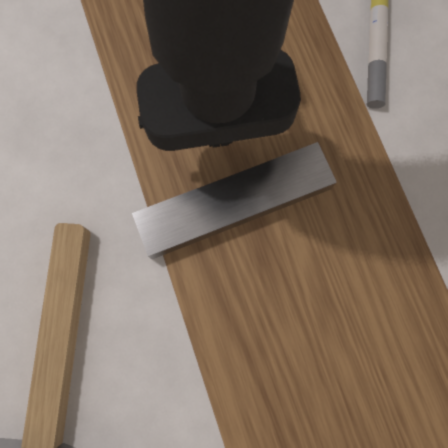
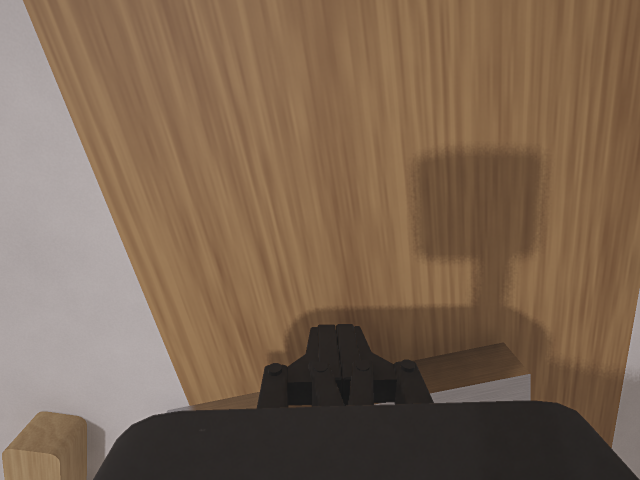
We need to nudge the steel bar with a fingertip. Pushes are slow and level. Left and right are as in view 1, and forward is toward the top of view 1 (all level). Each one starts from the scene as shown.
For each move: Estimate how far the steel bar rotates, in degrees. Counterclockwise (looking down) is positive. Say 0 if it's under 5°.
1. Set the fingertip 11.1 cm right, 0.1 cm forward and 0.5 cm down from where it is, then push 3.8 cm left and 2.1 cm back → 0
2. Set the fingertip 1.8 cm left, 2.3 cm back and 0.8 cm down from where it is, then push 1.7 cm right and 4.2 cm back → 18
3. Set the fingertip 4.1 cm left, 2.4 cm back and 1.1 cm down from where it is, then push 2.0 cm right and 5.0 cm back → 22
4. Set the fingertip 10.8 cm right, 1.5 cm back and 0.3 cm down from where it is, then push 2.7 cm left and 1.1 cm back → 0
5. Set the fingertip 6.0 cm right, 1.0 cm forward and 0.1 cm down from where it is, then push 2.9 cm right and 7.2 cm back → -33
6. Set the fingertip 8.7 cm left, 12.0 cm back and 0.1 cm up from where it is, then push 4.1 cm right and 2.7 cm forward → 0
